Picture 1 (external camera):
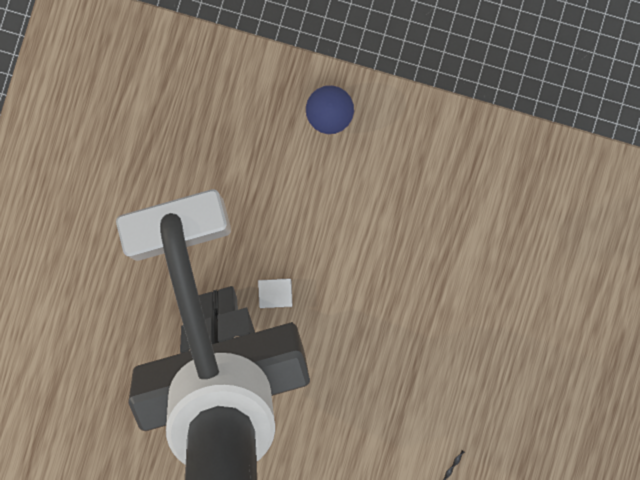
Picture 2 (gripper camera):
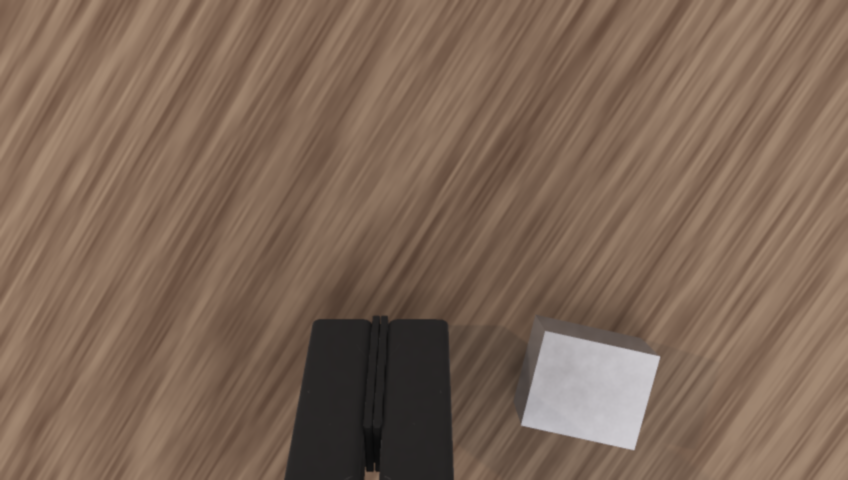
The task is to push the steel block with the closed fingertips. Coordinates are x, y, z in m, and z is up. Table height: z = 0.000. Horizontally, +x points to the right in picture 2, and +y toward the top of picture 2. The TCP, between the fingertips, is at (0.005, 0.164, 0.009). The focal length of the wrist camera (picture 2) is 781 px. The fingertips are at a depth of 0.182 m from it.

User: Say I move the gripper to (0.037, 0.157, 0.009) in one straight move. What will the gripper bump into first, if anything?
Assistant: The steel block
